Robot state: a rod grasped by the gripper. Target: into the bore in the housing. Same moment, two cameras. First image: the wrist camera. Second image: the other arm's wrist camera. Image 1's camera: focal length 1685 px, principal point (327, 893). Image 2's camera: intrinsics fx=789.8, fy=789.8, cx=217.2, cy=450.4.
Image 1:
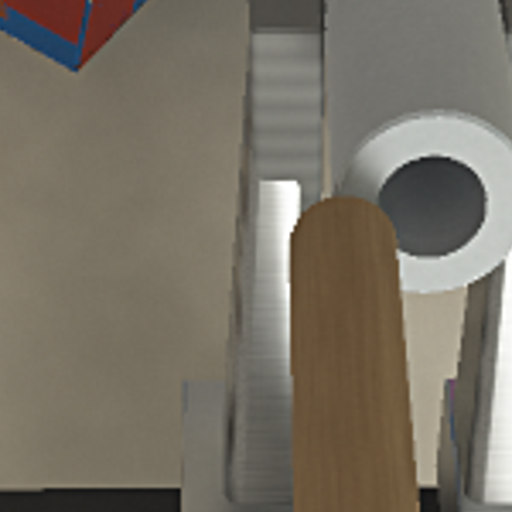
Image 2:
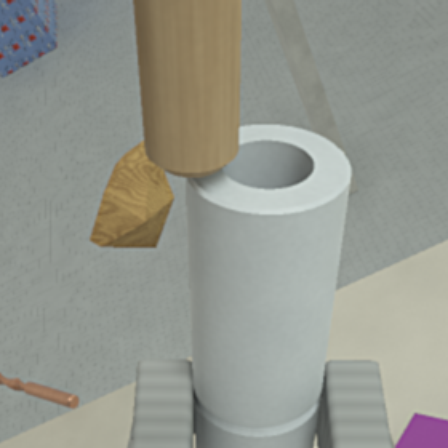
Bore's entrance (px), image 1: (431, 208)
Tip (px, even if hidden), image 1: (342, 237)
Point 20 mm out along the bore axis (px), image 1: (446, 345)
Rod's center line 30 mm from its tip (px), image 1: (353, 455)
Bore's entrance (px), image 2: (267, 163)
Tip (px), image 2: (192, 159)
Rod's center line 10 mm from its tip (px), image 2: (189, 61)
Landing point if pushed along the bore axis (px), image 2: (192, 173)
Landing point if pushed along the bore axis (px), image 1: (341, 227)
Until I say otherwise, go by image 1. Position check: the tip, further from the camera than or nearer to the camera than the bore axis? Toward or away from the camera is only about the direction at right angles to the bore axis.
Further
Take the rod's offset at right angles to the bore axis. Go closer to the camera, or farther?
Closer.
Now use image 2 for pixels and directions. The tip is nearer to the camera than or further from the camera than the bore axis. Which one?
Nearer
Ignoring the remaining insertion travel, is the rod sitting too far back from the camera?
No.
